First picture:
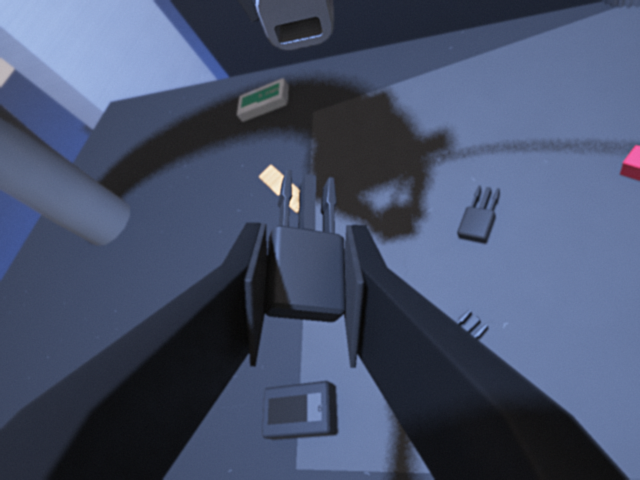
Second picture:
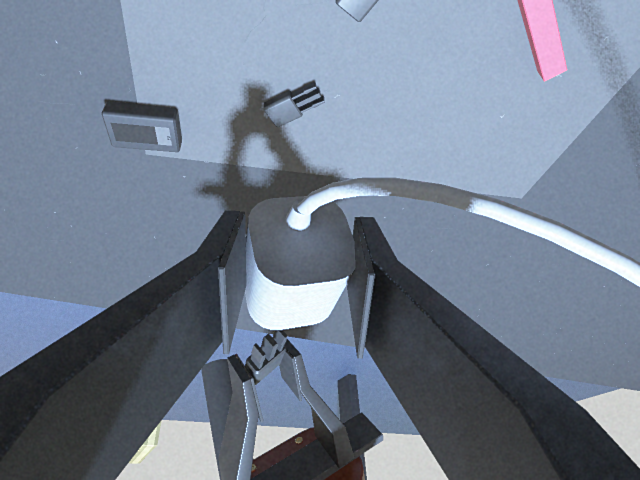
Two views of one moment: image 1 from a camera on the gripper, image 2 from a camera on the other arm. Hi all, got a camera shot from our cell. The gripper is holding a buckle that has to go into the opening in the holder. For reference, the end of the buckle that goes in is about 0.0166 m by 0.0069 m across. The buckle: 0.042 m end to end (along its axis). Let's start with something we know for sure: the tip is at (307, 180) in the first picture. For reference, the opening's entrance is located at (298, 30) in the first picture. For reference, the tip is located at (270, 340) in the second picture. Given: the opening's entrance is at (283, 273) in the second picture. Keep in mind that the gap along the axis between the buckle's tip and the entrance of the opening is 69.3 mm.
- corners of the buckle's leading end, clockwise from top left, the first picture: (286, 169), (334, 178), (327, 190), (281, 182)
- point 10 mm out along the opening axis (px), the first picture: (297, 48)
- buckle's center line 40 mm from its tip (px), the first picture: (304, 306)
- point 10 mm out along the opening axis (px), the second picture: (279, 287)
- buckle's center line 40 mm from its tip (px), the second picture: (262, 366)
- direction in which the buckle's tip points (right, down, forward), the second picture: [0.20, -0.56, -0.80]
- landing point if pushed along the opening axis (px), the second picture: (294, 264)
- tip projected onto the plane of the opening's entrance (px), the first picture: (310, 34)
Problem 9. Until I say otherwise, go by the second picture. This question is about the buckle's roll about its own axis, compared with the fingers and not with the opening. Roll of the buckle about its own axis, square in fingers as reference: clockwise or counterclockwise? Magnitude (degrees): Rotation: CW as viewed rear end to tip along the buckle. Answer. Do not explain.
clockwise, 15 degrees
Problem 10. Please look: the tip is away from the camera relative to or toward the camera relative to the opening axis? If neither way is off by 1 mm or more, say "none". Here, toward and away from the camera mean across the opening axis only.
away
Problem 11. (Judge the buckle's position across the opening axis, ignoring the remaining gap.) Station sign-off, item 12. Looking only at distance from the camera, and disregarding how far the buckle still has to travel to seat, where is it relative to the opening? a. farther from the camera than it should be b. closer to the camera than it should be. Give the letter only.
a
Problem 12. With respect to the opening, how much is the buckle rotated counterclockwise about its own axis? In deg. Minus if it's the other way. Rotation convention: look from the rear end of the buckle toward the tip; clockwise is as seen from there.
-30
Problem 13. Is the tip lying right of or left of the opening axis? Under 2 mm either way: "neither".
right
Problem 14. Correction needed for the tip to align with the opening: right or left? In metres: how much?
left, 0.0026 m
